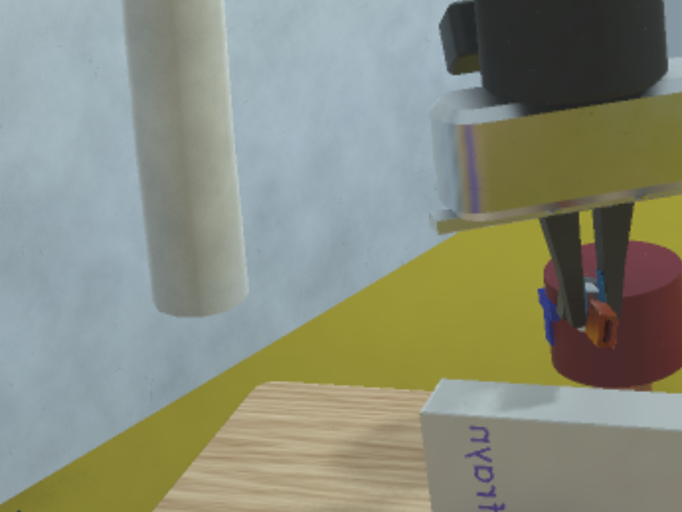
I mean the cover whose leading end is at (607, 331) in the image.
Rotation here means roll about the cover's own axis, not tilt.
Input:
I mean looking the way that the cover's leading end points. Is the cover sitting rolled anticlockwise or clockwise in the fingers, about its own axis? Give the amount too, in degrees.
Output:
anticlockwise, 12°
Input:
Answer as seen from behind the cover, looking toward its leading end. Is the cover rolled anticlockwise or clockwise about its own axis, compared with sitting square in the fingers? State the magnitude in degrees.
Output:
anticlockwise, 12°
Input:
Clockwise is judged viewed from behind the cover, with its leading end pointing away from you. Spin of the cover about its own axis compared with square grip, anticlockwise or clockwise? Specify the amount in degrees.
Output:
anticlockwise, 12°
